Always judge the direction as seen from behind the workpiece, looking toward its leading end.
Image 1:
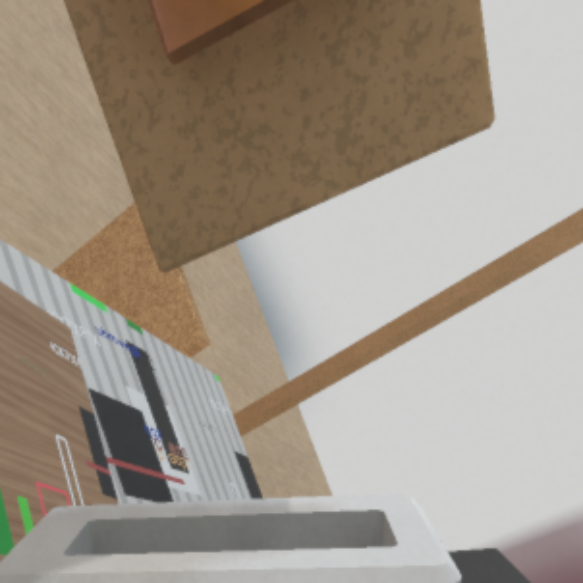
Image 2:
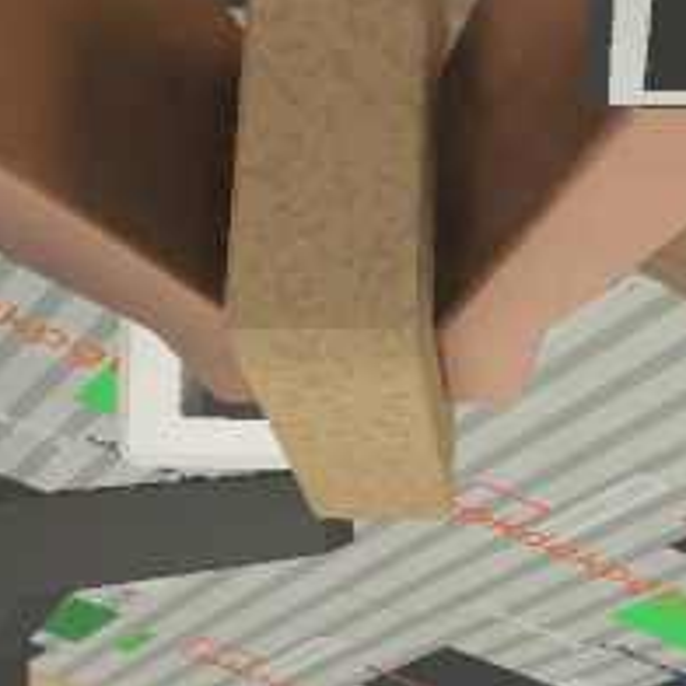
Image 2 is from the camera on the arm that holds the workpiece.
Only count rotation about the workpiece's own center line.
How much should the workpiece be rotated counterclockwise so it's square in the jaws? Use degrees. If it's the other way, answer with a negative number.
0
